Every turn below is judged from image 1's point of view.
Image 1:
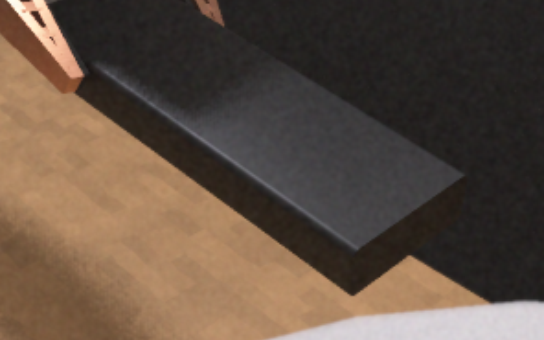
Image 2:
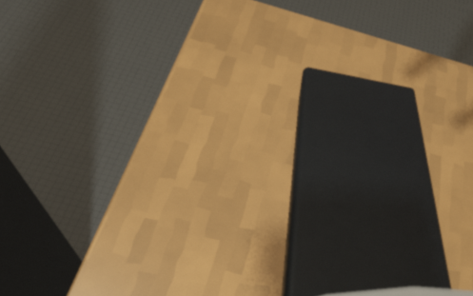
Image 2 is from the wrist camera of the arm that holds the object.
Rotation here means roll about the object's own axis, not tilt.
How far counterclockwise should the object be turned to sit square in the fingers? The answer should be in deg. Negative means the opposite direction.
-12

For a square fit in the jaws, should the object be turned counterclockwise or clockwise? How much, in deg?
clockwise, 12°
